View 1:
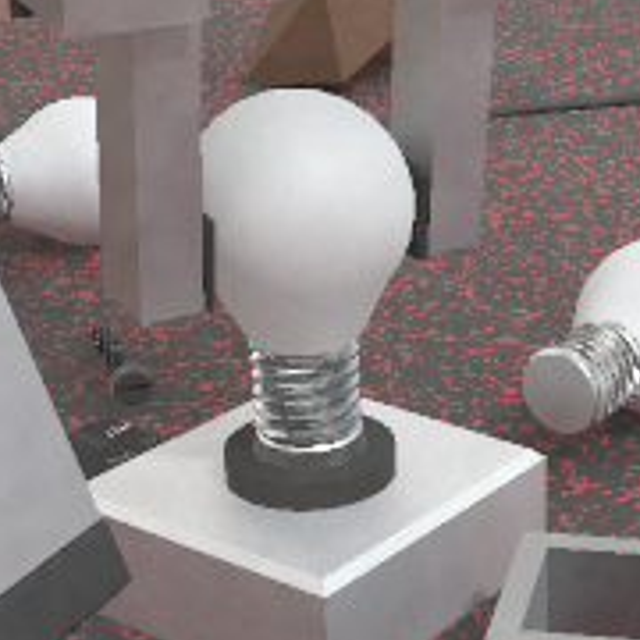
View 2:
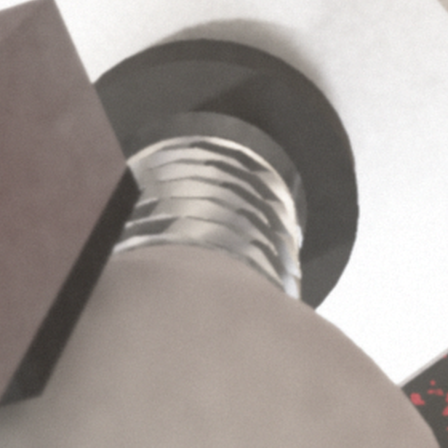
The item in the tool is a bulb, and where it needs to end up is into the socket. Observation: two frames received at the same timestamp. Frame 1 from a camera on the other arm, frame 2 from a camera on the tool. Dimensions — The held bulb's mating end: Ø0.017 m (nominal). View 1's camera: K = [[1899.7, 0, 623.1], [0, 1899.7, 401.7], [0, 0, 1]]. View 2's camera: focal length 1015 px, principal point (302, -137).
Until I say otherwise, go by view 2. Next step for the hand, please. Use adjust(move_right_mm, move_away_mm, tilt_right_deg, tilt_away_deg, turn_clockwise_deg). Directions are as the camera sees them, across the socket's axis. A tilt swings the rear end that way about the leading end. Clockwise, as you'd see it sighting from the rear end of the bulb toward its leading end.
adjust(-0.1, 0.0, 0, 0, 0)
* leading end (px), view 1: (309, 433)
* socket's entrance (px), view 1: (309, 444)
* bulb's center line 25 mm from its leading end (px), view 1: (301, 285)
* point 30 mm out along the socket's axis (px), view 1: (300, 265)
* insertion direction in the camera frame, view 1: [-0.02, 0.91, 0.42]
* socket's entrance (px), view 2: (199, 212)
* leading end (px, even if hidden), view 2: (198, 223)
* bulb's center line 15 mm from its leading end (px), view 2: (178, 342)
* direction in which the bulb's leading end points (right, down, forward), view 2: [-0.01, -0.19, 0.98]
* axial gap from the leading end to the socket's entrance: 1.8 mm
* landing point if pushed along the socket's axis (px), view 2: (200, 212)
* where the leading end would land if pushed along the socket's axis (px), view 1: (310, 443)
